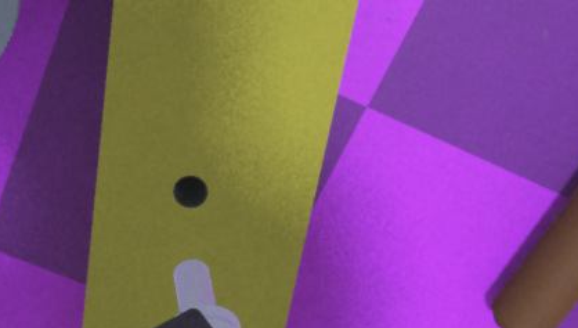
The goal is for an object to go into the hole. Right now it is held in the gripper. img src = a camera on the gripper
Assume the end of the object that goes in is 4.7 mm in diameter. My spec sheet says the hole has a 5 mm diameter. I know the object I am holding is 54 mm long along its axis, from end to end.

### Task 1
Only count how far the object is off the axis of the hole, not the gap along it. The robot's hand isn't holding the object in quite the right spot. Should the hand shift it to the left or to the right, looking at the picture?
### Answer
It should shift it to the left.

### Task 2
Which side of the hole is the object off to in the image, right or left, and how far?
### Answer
Right, 1 mm

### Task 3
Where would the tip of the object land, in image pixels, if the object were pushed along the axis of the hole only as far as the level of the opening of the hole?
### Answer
(197, 188)

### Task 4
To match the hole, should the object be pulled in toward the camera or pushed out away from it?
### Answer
Pushed out

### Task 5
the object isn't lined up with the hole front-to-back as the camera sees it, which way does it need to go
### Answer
back, away from the camera

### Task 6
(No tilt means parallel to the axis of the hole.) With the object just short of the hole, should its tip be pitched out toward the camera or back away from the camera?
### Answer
Back away from the camera

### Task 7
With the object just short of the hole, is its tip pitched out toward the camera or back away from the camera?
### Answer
Out toward the camera

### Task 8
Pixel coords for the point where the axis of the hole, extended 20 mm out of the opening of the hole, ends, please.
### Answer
(185, 248)

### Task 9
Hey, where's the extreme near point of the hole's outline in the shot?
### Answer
(191, 177)

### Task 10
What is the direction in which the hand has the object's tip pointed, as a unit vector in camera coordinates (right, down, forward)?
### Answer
[-0.15, -0.71, 0.69]

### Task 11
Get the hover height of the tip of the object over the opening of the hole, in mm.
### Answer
28 mm

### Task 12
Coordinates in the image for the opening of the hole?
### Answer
(190, 191)

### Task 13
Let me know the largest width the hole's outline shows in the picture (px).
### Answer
31 px

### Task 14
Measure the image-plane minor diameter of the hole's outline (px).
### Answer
29 px

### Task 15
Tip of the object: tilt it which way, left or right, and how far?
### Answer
10° to the right

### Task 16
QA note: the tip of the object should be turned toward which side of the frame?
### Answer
Right

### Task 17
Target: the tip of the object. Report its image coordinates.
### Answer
(190, 272)

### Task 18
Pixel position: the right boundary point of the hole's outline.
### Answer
(206, 193)
